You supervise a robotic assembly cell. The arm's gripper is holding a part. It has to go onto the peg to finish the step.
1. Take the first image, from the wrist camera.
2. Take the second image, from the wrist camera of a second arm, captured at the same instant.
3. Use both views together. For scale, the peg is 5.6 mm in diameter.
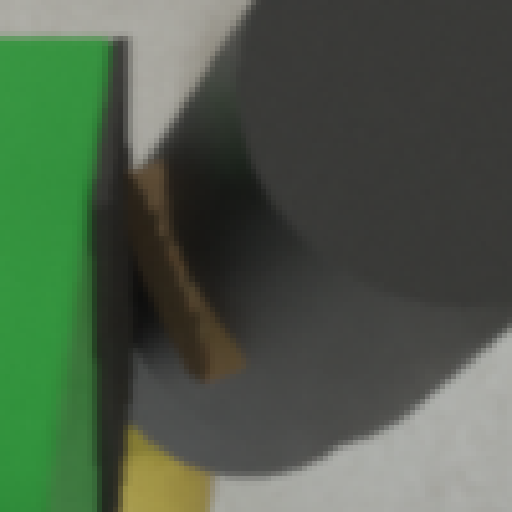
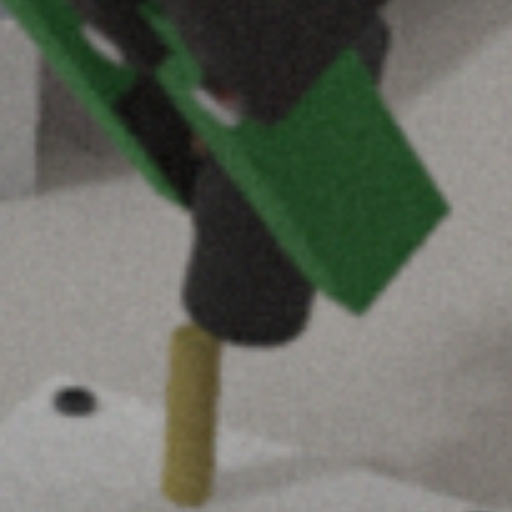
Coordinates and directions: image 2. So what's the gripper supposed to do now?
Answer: Swing the part's tail end 8° left and 10° away from the camera, pivoting on its bottom. Move the part 4.8 mm left and 1.9 mm away from the camera. Then push it straight on.

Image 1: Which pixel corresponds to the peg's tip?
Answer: (142, 404)

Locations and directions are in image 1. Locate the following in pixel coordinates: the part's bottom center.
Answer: (241, 327)

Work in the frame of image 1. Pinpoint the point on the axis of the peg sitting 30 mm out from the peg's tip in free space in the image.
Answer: (109, 217)

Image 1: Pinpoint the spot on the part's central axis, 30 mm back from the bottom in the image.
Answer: (410, 136)

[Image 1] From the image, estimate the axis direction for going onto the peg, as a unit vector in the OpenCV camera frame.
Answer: [0.01, 0.39, 0.92]

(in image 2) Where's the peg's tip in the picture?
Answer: (196, 333)

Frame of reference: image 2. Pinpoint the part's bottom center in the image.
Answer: (244, 307)

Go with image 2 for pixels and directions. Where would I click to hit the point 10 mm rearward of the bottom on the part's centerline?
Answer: (263, 230)

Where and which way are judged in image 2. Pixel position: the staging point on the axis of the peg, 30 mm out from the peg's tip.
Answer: (212, 68)

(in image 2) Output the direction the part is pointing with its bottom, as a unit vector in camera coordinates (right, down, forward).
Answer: [-0.17, 0.86, 0.48]

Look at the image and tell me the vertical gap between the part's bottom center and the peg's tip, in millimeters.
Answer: 4.4 mm

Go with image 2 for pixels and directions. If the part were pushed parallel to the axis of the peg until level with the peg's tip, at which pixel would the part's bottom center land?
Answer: (242, 345)

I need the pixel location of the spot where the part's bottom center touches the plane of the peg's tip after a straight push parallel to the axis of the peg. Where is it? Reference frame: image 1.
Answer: (243, 352)
